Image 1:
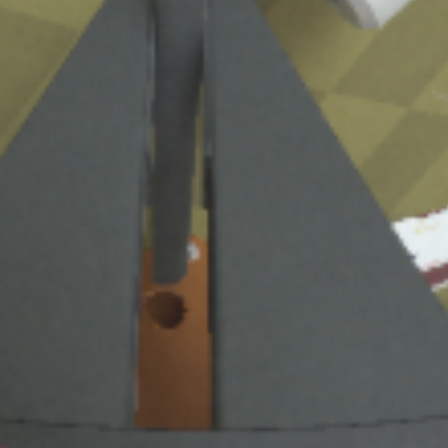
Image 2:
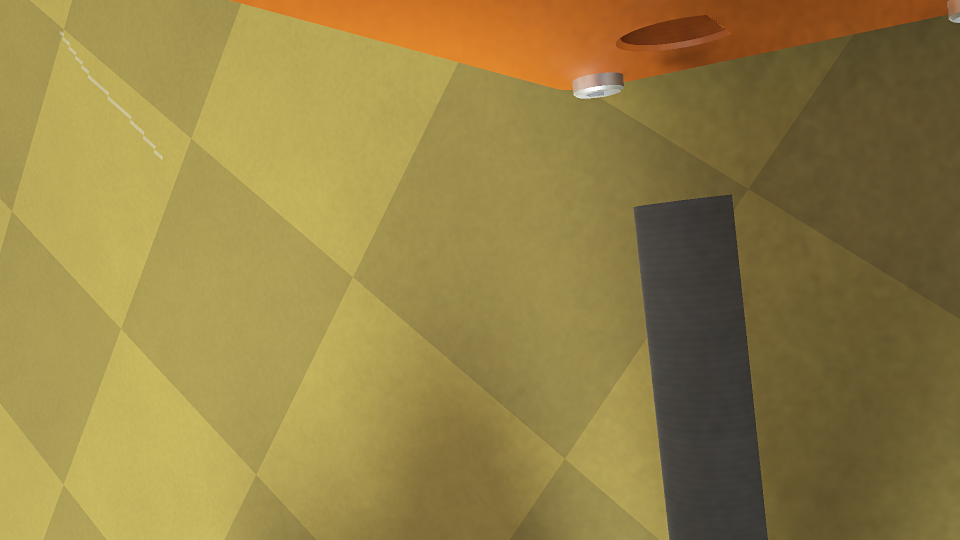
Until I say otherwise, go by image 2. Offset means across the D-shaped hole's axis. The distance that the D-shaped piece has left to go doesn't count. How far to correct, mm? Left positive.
-0.7 mm
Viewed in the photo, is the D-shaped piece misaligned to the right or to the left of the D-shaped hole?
Left
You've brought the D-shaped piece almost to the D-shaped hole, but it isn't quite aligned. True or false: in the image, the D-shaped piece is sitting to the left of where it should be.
True
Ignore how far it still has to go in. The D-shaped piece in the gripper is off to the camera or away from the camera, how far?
Away from the camera, 2.7 mm.
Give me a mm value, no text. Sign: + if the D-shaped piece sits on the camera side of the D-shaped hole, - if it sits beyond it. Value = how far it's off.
-2.7
